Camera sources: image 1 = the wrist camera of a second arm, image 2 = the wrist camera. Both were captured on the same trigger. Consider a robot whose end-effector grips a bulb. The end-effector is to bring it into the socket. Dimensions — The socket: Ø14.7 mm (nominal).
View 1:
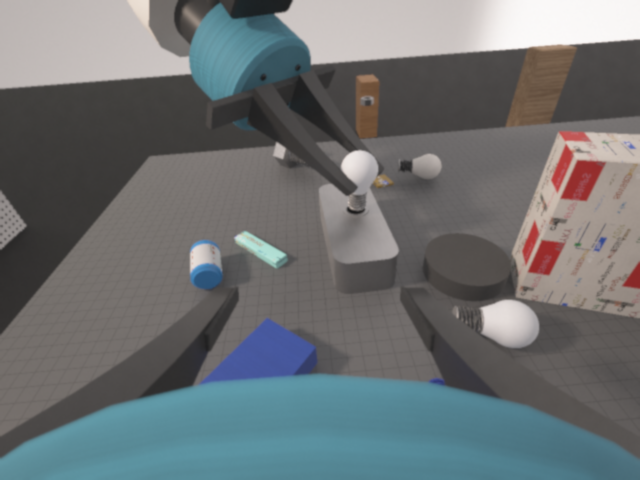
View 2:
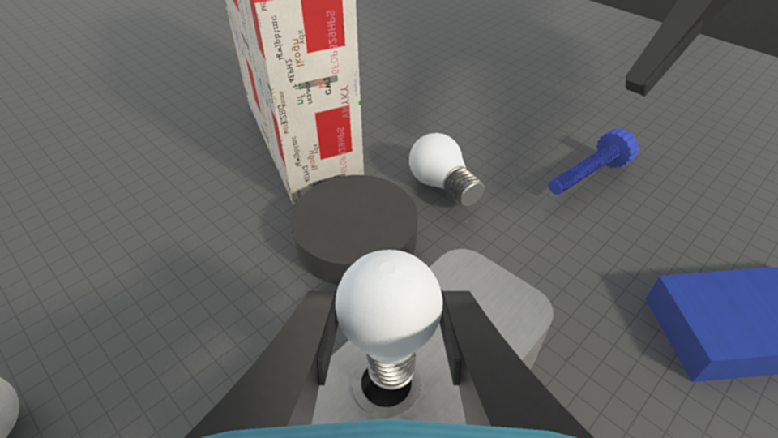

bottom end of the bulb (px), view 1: (356,205)
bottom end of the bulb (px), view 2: (391,367)
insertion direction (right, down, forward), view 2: [0.00, 0.71, 0.71]
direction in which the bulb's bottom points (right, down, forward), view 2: [0.02, 0.73, 0.68]
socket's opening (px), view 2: (386,382)
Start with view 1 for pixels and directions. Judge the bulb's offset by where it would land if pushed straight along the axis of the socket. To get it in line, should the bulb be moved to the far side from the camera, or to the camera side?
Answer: To the far side from the camera, 2.5 mm.
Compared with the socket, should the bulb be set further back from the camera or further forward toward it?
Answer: Further back
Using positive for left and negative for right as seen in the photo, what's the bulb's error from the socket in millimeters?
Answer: -0.9 mm
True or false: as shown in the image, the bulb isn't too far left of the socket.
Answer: True
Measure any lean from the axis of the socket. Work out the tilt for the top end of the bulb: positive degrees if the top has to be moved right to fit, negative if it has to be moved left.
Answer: -3°
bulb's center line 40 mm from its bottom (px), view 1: (360,156)
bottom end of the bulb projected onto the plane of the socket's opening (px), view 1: (356,210)
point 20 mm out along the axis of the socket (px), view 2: (386,346)
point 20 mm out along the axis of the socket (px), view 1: (356,186)
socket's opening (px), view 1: (355,209)
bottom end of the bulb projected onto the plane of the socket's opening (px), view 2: (391,375)
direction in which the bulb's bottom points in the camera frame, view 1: [0.01, 0.79, 0.62]
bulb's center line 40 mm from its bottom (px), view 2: (387,276)
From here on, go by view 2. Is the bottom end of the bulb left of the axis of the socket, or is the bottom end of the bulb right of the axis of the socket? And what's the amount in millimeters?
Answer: right, 1.5 mm
